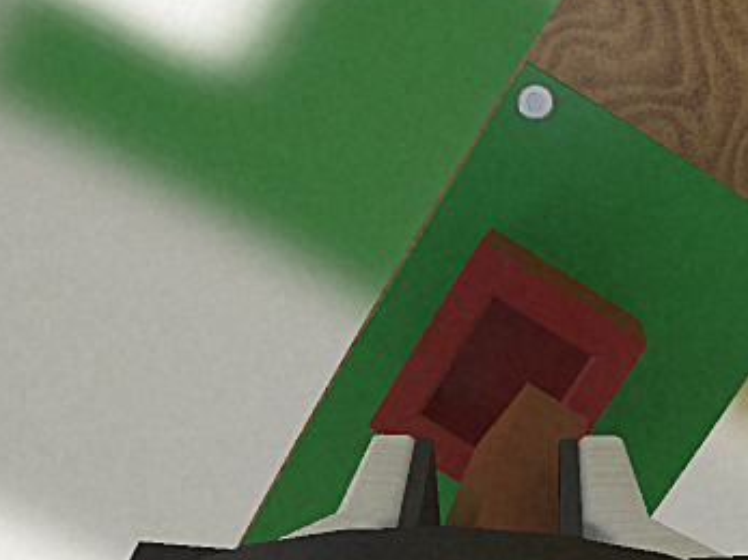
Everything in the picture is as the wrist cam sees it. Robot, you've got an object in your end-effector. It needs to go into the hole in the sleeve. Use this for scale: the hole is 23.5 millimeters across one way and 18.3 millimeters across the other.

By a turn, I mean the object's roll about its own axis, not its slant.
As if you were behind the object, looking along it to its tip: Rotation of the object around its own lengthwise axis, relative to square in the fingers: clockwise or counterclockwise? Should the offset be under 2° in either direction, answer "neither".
clockwise

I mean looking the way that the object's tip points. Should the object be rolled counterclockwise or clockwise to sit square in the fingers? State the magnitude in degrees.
counterclockwise, 32°

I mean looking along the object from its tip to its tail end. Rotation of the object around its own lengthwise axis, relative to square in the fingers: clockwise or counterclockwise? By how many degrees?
counterclockwise, 32°
